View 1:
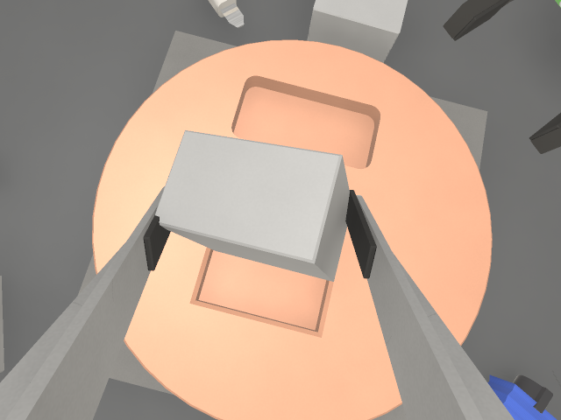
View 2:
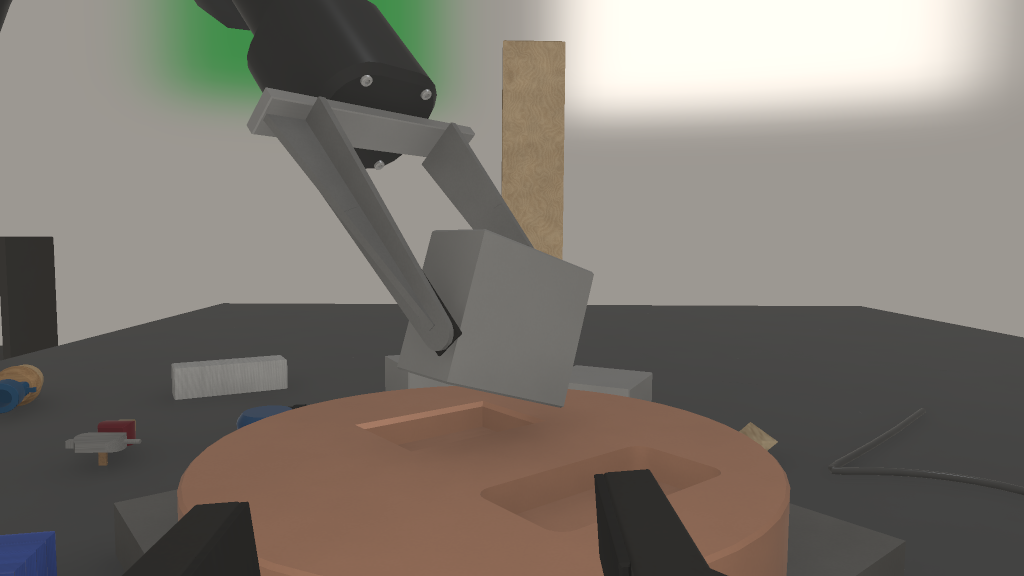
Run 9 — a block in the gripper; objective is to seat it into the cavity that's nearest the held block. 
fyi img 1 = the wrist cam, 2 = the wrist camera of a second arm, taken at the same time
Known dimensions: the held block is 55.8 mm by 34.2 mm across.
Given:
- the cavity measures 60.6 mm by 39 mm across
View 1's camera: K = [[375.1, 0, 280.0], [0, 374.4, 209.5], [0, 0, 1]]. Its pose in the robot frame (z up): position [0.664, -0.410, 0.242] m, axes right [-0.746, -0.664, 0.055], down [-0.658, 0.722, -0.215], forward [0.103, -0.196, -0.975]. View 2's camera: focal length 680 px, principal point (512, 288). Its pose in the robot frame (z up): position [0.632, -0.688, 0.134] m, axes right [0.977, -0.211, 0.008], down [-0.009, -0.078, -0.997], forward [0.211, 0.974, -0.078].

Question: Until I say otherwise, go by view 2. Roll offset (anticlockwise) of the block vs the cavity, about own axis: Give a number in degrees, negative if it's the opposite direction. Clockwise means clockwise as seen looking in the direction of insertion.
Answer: -1
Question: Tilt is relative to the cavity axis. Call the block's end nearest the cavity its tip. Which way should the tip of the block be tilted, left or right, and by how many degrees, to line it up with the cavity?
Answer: Right, 14 degrees
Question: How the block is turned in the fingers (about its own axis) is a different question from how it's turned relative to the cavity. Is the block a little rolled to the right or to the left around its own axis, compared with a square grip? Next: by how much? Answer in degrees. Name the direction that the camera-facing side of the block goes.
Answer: Left, 14°
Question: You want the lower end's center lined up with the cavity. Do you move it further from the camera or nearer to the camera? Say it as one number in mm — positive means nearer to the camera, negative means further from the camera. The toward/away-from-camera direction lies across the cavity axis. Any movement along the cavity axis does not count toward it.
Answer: -17.9
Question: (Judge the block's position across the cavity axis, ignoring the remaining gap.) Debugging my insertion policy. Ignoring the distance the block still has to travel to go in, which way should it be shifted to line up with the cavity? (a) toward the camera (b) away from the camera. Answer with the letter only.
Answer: b
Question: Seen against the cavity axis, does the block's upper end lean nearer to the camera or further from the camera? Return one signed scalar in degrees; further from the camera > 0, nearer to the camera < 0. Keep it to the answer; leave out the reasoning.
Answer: +10
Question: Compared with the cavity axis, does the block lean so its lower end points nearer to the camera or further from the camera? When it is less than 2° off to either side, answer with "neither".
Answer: Nearer
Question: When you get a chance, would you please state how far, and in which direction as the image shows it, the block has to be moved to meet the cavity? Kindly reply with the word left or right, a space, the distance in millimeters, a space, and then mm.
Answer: left 11.3 mm
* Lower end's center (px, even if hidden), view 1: (282, 229)
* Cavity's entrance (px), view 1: (267, 276)
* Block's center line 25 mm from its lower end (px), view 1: (267, 214)
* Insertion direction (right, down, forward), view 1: [-0.05, 0.21, 0.98]
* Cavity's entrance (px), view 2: (452, 422)
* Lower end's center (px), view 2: (481, 388)
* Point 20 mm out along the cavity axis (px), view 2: (452, 374)
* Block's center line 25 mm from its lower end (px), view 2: (496, 325)
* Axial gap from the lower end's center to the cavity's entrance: 18.0 mm
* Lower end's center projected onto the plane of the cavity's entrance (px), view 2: (480, 435)
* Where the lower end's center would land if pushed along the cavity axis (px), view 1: (280, 235)
